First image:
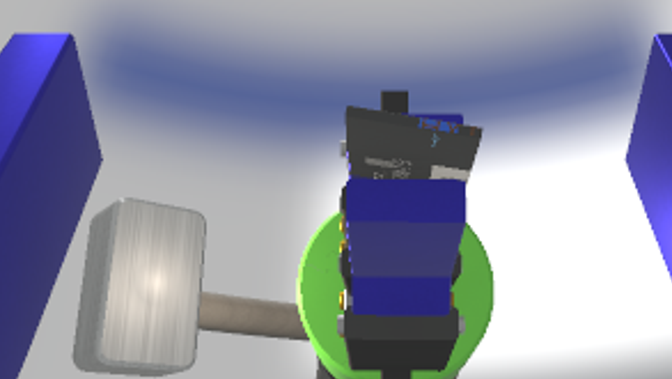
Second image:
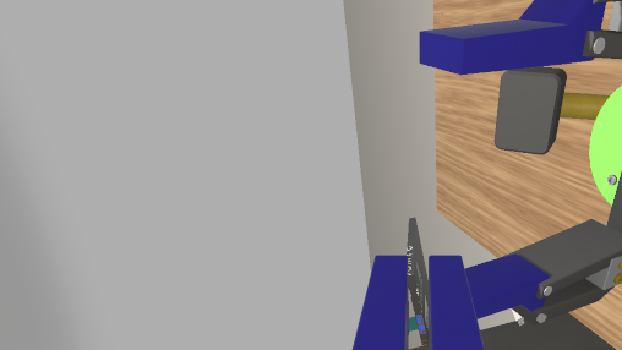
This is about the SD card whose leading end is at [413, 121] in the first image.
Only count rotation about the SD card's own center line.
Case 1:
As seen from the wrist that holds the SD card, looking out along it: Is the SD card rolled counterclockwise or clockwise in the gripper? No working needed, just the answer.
counterclockwise

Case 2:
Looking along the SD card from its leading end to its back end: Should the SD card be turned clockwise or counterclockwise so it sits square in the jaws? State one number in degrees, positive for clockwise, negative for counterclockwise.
-10

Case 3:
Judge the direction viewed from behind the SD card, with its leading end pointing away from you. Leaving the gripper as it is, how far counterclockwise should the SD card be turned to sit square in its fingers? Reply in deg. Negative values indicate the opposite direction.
-10
